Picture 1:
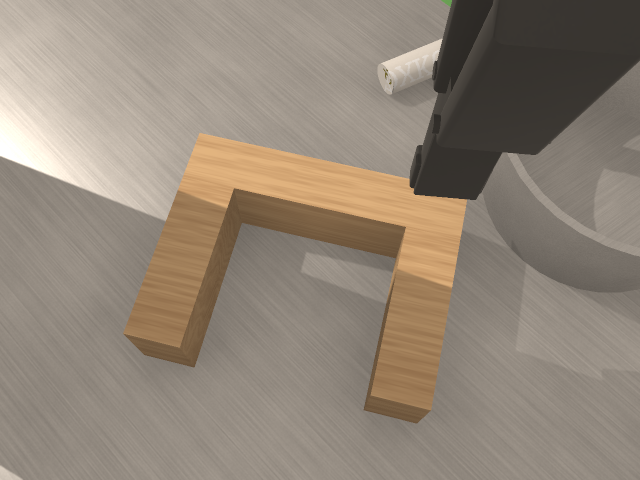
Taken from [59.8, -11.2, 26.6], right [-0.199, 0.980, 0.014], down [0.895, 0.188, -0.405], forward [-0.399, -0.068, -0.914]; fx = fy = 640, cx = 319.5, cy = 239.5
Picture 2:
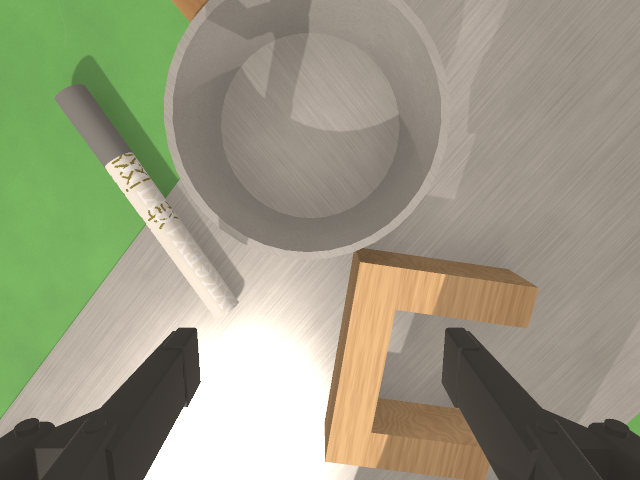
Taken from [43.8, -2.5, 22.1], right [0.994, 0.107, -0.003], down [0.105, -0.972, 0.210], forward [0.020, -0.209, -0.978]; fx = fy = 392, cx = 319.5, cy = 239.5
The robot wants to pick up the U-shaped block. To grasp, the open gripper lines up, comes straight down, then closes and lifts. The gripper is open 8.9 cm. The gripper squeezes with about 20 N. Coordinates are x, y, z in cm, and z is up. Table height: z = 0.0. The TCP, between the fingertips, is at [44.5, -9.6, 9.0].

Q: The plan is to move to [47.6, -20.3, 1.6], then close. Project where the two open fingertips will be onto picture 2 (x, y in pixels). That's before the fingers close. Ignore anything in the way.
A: [279, 461] and [425, 461]

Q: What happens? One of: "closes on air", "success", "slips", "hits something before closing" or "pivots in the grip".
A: hits something before closing

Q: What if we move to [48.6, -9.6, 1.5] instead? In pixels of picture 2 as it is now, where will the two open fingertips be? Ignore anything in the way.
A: [313, 295] and [474, 295]

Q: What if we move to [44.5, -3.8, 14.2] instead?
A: [134, 226] and [569, 226]
